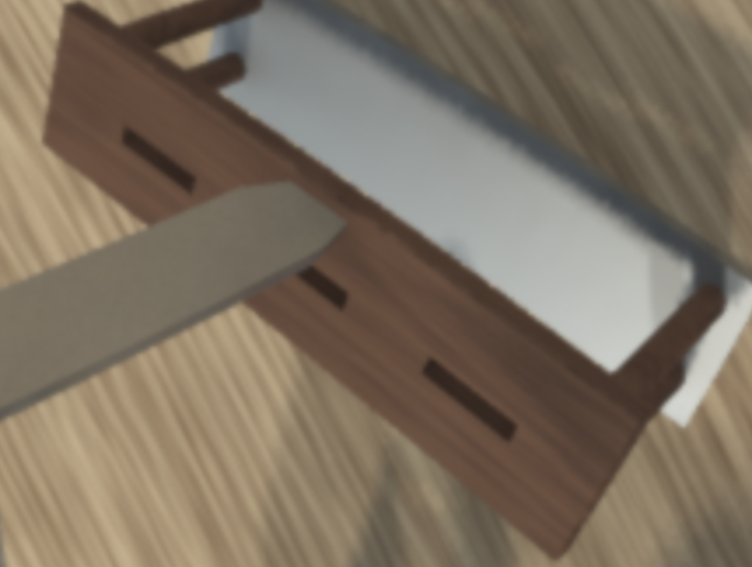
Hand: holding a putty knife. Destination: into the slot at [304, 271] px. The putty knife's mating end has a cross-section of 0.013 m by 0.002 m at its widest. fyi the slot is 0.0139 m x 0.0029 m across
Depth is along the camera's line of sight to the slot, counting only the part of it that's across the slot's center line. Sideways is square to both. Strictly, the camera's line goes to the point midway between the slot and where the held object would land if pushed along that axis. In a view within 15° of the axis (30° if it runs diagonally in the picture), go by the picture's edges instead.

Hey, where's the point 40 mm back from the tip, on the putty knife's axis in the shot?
(77,317)

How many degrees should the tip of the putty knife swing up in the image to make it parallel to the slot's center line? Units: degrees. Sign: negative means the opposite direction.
1

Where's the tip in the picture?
(317,205)

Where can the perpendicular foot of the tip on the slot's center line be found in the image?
(295,276)

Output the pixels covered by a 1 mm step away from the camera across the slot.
5.6

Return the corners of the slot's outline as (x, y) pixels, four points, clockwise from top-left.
(267,231), (349,293), (342,311), (262,249)

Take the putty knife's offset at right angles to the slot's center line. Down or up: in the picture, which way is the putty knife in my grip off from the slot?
up

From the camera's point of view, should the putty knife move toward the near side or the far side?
Toward the far side.

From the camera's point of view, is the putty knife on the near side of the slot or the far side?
The near side.

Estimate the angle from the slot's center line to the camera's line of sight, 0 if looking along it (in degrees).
45°

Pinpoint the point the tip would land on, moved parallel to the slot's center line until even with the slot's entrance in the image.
(326,200)
